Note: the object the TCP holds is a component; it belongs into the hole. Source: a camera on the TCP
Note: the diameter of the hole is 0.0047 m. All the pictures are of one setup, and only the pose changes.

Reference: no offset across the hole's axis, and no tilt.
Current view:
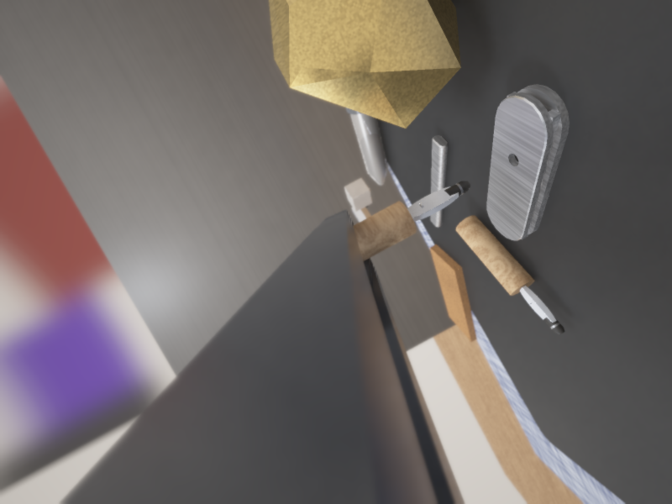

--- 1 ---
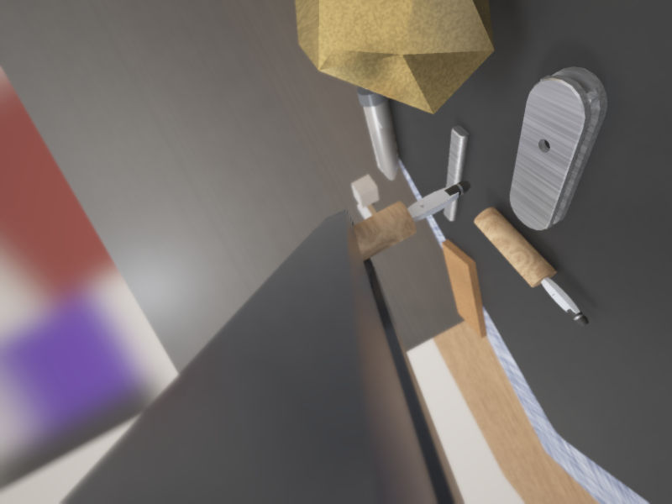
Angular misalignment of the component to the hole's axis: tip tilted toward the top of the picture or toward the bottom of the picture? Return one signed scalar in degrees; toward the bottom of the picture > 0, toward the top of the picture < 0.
0
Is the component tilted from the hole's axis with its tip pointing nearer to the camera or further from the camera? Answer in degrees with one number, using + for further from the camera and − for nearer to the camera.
0
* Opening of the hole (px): (544, 145)
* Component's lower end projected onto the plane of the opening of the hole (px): (539, 146)
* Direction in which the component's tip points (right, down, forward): [0.88, -0.47, 0.01]
